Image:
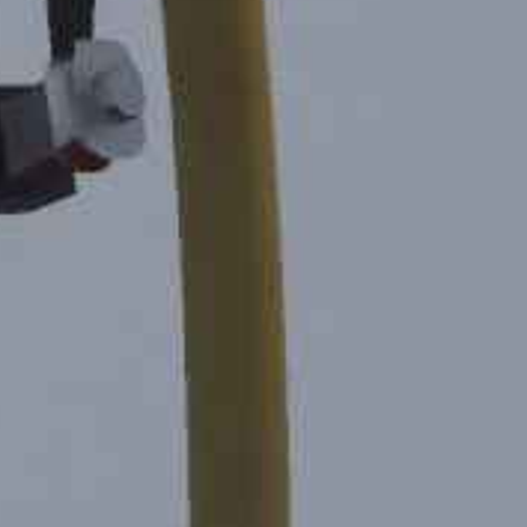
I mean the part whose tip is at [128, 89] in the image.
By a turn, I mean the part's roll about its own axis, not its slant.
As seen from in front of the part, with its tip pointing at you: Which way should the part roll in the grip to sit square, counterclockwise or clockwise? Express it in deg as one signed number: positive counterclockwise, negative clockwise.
-9

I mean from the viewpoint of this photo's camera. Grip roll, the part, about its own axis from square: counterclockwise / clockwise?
Counterclockwise
